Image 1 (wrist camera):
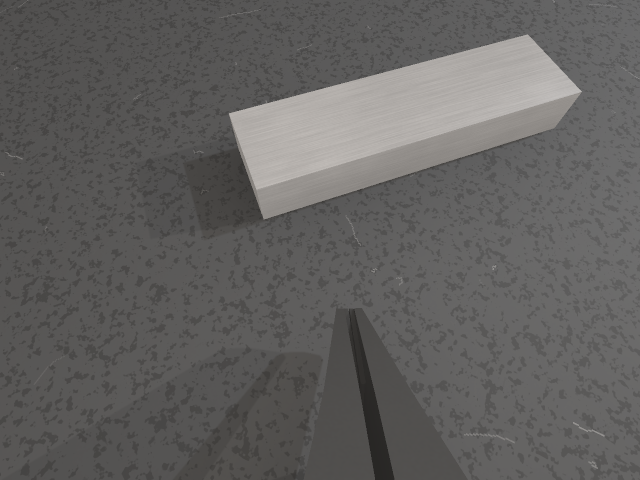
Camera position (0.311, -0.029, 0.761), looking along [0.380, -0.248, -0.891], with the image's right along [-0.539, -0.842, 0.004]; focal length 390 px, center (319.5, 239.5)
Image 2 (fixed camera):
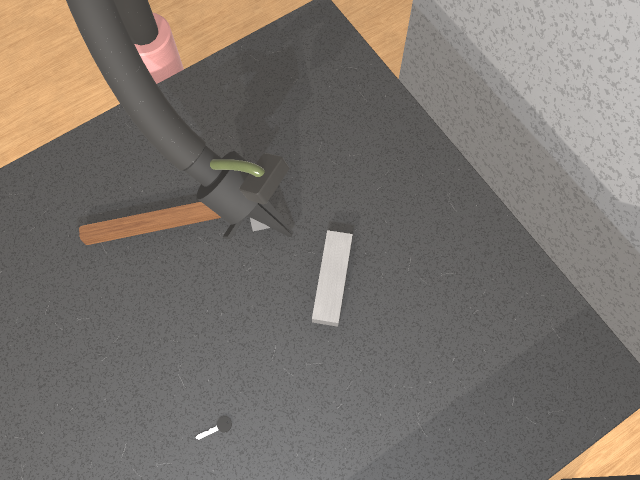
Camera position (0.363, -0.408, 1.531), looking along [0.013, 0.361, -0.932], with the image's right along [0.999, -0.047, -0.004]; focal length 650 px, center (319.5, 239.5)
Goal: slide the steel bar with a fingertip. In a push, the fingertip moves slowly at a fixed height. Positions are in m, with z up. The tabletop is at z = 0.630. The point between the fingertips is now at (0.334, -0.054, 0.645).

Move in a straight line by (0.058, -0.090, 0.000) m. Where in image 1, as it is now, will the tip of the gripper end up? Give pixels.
(447, 90)

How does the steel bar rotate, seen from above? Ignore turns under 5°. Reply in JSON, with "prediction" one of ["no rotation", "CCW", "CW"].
{"prediction": "CCW"}

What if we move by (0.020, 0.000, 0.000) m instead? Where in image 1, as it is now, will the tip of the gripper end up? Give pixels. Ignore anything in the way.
(313, 267)

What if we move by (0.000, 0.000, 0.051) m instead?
(367, 242)
